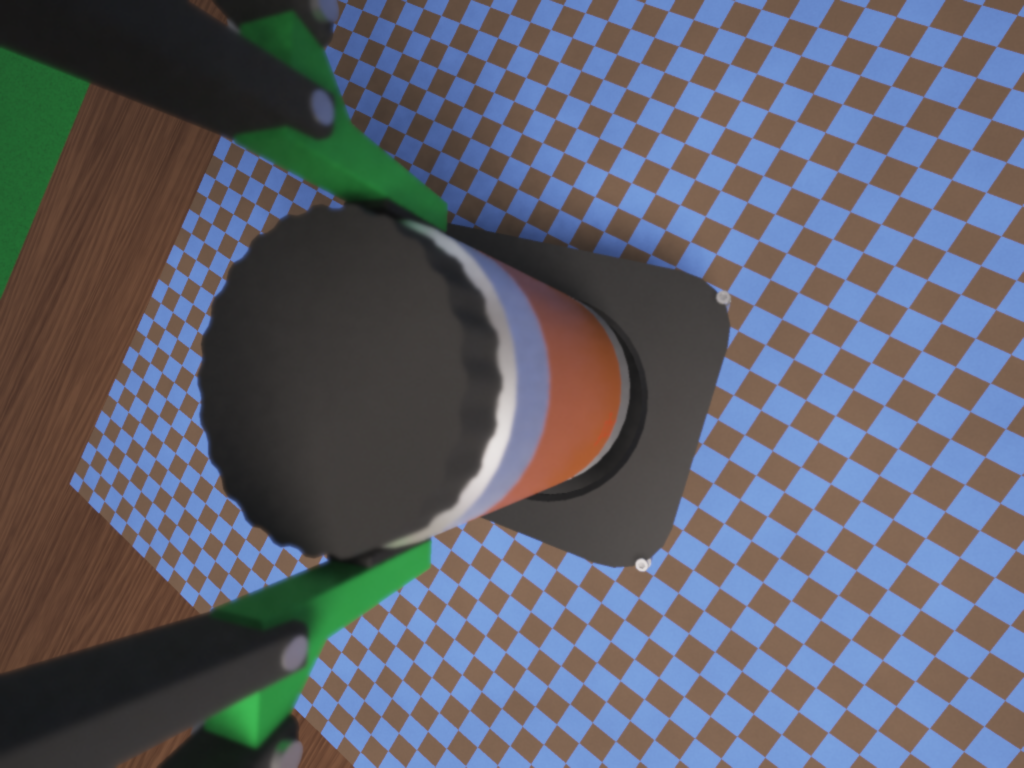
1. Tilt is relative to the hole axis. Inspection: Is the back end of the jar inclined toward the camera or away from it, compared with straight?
The back end is inclined 6° away from the camera.

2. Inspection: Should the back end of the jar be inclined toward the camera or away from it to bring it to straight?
The back end should be inclined 6° toward the camera.

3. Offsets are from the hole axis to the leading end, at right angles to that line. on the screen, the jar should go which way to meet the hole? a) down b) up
a

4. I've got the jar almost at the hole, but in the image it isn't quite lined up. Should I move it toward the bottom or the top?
bottom

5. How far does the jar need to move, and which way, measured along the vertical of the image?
3.2 mm toward the bottom
